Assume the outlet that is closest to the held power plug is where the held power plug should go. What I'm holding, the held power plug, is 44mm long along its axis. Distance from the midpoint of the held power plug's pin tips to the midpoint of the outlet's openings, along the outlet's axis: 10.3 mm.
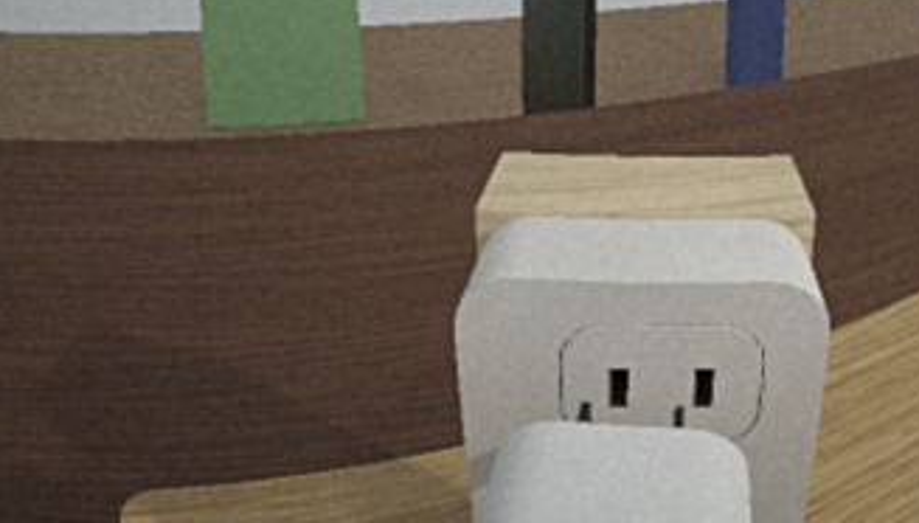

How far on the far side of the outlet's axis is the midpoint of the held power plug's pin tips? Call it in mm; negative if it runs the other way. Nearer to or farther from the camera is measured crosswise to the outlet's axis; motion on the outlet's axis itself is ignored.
-2.0
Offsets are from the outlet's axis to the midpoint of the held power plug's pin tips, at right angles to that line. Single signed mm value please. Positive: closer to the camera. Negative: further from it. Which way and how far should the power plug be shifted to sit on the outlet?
-2.0
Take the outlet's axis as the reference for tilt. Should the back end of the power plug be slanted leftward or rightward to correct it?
It should be slanted rightward.
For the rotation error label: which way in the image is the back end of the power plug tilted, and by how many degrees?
Left, 3°
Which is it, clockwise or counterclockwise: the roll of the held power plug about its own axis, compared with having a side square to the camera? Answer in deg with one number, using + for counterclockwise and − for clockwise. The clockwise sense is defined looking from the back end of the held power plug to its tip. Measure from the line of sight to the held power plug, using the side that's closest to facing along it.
4
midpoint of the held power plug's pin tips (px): (632, 419)
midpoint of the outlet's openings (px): (661, 388)
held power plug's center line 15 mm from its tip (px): (623, 489)
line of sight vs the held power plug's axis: 40°
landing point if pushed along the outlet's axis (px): (634, 378)
